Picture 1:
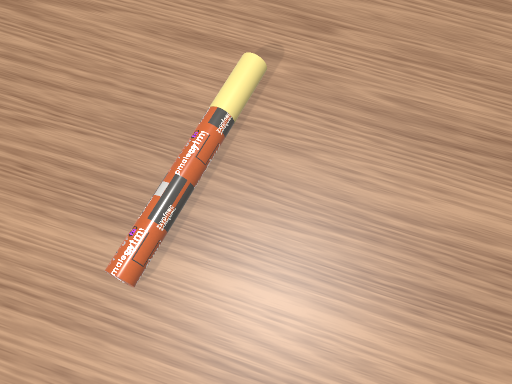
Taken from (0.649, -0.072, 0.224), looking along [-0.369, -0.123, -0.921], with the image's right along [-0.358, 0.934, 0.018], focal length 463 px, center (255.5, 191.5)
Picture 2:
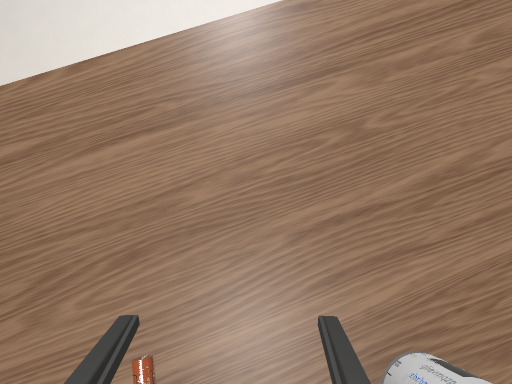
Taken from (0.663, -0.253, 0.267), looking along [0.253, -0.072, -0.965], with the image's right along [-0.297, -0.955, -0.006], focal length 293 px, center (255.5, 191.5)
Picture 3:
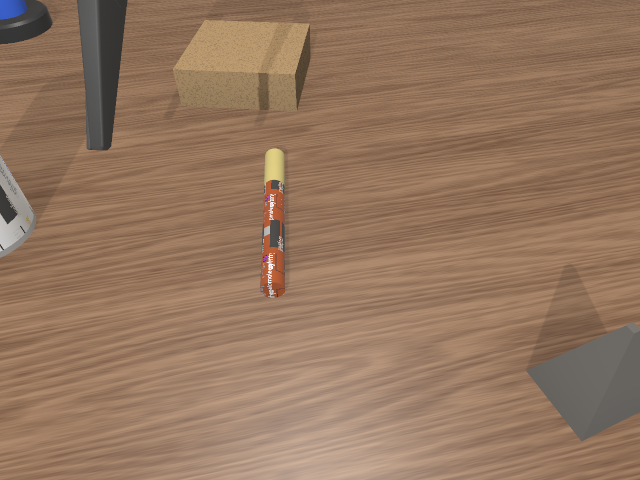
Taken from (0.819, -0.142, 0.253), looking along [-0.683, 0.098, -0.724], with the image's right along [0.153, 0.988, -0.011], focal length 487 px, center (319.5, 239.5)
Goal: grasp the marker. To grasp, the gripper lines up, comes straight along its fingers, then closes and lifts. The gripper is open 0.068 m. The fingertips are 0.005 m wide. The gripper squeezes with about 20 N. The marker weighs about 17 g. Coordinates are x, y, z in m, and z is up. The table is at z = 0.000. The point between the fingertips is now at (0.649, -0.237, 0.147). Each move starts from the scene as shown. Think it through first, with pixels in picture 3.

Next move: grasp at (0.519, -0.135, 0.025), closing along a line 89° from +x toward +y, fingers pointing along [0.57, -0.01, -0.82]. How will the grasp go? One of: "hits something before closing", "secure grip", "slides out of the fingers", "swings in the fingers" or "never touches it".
Open fingertips: (226, 168) and (315, 160)
Their height above the table: 0.025 m
Way in: clear.
Between the pads: nothing. They close 0.009 m short of it.
Answer: never touches it

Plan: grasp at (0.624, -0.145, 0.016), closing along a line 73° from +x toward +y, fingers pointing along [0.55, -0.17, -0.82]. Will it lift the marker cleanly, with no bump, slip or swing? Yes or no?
Open fingertips: (219, 273) and (325, 285)
Their height above the table: 0.016 m
Way in: clear.
The fingers overlap it by 0.001 m from their tips.
They meet a corner or a slope.
That's too steep for friction to hold.
Answer: No

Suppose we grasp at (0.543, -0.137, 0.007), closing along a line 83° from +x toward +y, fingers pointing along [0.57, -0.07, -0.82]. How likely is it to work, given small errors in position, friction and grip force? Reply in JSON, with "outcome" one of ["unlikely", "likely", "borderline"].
Open fingertips: (228, 204) and (318, 201)
Their height above the table: 0.007 m
Way in: clear.
The fingers overlap it by 0.013 m from their tips.
Width at the pads: 0.015 m
Once gripped, the pads press on it head-on.
Weight: about 17 g
Center of mass: (273, 214)
The pads can hold that.
Answer: {"outcome": "likely"}

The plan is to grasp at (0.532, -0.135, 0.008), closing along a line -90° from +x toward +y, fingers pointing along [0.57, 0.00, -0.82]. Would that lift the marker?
Open fingertips: (230, 197) and (319, 187)
Their height above the table: 0.008 m
Way in: clear.
The fingers overlap it by 0.012 m from their tips.
Width at the pads: 0.015 m
Once gripped, the pads press on it about 5° from head-on.
Weight: about 17 g
Center of mass: (273, 214)
The pads can hold that.
Answer: Yes.

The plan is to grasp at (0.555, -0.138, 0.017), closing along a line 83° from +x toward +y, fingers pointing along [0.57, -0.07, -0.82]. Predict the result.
Open fingertips: (225, 204) and (319, 202)
Their height above the table: 0.017 m
Way in: clear.
The fingers overlap it by 0.001 m from their tips.
They meet a corner or a slope.
That's too steep for friction to hold.
Answer: It slips out as the fingers close.

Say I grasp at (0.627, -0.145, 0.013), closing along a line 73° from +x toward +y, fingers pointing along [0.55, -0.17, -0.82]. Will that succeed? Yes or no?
Open fingertips: (219, 279) and (325, 291)
Their height above the table: 0.013 m
Way in: clear.
The fingers overlap it by 0.005 m from their tips.
They meet a corner or a slope.
That's too steep for friction to hold.
Answer: No

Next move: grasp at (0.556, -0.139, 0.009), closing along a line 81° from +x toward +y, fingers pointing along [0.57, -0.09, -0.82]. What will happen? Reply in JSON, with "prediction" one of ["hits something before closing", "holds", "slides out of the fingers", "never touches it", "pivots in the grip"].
Open fingertips: (226, 213) and (318, 212)
Their height above the table: 0.009 m
Way in: clear.
The fingers overlap it by 0.011 m from their tips.
Width at the pads: 0.015 m
Once gripped, the pads press on it about 5° from head-on.
Weight: about 17 g
Center of mass: (273, 214)
The pads can hold that.
Answer: {"prediction": "holds"}
